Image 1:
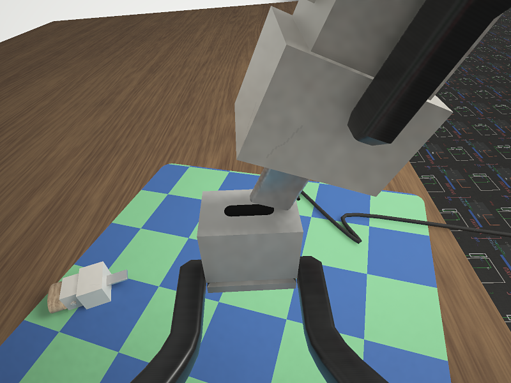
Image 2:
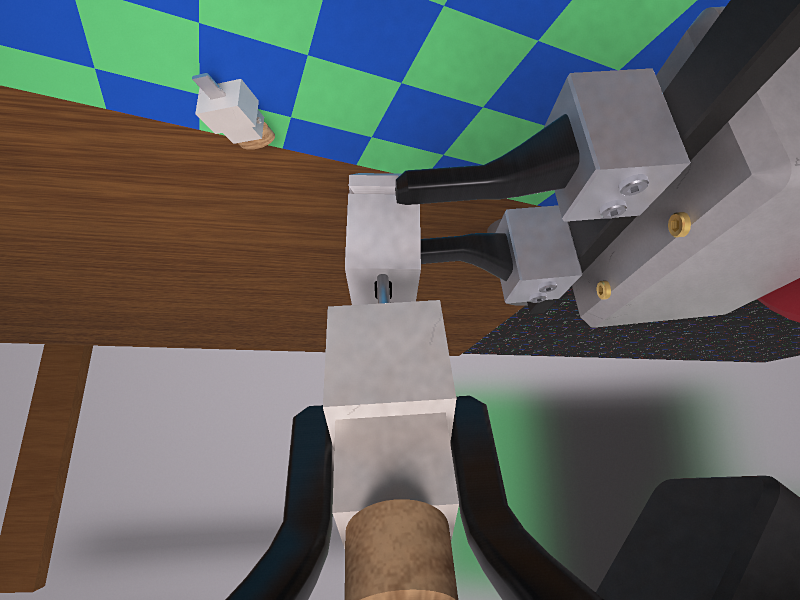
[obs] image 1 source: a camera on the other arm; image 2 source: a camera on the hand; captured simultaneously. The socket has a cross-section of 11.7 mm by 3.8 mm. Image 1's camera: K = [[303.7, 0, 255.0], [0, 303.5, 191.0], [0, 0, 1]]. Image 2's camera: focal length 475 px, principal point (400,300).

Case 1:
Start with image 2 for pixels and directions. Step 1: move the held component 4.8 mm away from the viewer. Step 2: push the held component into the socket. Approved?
No. Tilt the held component's tail end 3° to the left and 22° away from the viewer, pivoting on its tip. Then make that move, and guide it straight in.

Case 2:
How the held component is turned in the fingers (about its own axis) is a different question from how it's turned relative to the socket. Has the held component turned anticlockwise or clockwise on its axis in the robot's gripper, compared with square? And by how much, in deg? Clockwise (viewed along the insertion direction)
0°
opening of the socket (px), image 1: (249,210)
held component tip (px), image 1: (269,203)
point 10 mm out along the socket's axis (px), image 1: (248,176)
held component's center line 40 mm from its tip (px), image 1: (376,23)
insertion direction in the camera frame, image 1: [0.01, 0.76, 0.65]
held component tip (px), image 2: (383,290)
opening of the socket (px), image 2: (383,290)
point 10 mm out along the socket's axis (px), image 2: (382,333)
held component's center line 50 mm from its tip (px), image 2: (398,549)
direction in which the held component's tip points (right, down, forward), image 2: [-0.07, -0.73, 0.68]
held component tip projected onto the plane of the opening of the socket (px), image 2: (383,282)
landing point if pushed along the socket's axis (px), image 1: (269,209)

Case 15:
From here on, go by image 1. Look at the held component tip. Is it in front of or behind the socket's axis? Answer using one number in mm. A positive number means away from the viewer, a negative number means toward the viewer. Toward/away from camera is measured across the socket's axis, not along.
0.2
